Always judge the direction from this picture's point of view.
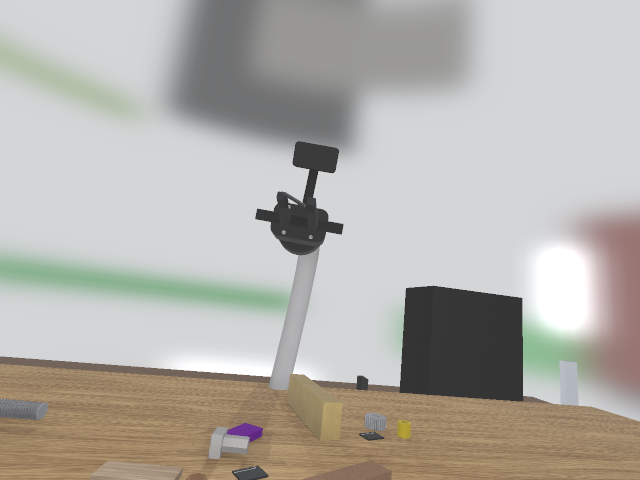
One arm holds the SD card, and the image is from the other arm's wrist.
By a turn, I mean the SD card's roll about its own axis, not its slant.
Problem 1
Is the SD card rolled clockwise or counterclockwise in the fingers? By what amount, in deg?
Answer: Clockwise, 21 degrees
